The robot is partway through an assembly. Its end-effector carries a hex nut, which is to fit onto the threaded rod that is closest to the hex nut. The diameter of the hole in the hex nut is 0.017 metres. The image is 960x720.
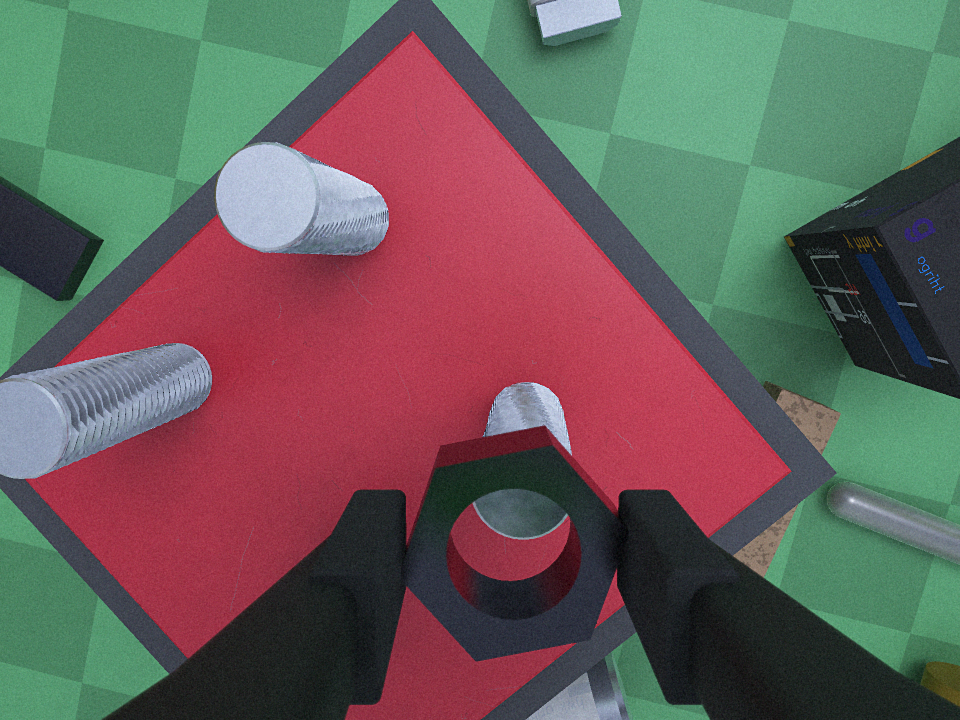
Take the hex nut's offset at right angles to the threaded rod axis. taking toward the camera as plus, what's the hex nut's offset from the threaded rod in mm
-3.9 mm
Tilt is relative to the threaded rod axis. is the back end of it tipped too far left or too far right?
right
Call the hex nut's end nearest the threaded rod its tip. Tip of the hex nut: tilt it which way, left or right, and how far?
4° to the right
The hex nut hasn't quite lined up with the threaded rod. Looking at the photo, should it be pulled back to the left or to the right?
It should be pulled back to the right.
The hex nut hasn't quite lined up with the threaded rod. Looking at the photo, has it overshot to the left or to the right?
It has overshot to the left.
